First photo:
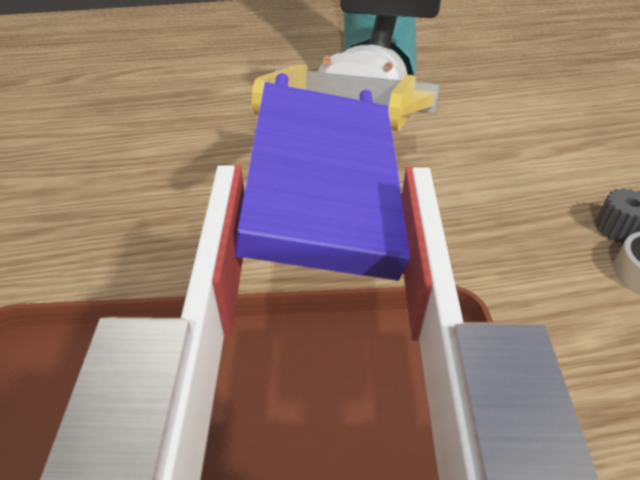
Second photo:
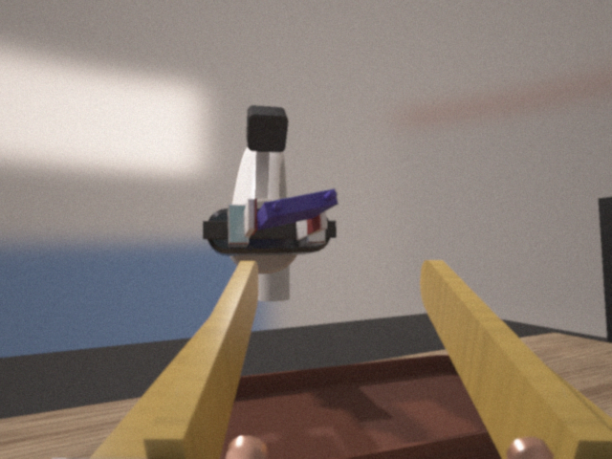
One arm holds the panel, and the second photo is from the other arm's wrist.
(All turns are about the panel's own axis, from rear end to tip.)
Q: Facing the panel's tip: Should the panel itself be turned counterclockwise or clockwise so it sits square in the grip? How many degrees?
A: Clockwise, 12 deg
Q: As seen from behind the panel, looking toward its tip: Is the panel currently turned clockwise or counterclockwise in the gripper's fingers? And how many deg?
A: Clockwise, 12 deg
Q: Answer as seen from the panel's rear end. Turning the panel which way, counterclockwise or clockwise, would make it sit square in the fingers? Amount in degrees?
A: Counterclockwise, 12 deg
